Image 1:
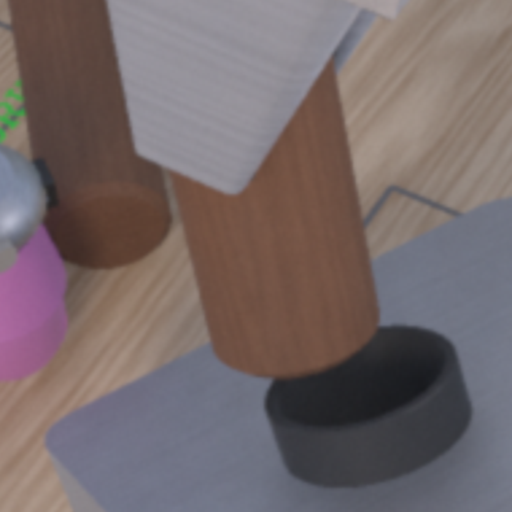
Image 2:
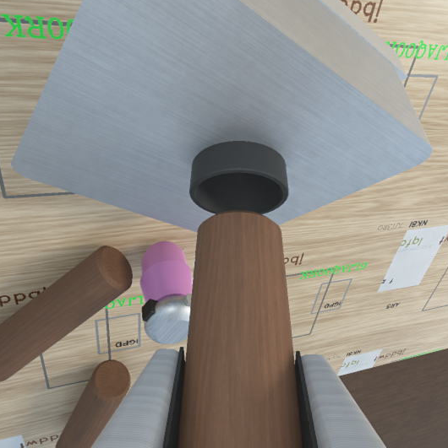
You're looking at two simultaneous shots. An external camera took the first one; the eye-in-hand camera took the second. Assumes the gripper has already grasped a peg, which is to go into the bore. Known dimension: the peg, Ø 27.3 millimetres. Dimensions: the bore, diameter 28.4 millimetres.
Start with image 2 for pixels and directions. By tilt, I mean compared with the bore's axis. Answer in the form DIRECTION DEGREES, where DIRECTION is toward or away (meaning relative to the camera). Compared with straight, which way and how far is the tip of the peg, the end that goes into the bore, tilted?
away 6
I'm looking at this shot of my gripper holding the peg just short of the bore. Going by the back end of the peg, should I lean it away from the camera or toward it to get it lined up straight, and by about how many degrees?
Away from the camera, 6°
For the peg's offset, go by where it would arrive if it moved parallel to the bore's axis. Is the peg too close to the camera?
No.
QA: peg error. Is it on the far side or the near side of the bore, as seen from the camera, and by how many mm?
Far side, 9 mm
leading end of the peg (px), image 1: (298, 339)
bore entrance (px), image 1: (359, 376)
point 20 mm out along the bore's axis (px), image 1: (325, 267)
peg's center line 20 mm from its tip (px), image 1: (274, 228)
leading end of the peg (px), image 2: (239, 229)
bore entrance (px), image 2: (238, 196)
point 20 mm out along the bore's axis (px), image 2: (239, 258)
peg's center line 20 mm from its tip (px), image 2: (239, 291)
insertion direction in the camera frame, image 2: [0.04, -0.79, 0.61]
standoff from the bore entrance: 8 mm
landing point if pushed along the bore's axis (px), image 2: (238, 208)
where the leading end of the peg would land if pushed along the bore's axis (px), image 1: (310, 378)
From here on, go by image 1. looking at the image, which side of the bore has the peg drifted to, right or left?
left
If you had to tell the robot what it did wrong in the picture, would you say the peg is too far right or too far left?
I'd say it's too far left.
